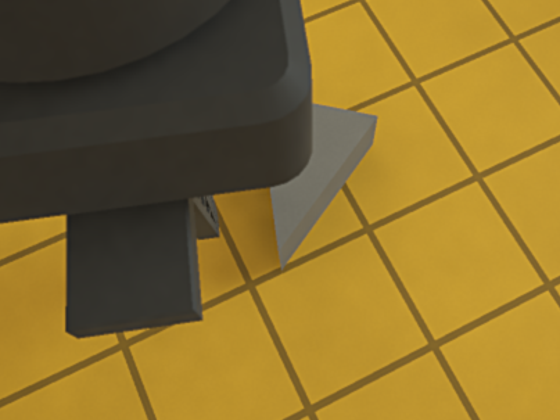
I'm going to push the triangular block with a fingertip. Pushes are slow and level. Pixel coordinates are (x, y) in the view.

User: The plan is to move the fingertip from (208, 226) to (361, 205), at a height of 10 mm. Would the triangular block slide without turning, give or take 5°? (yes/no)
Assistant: no
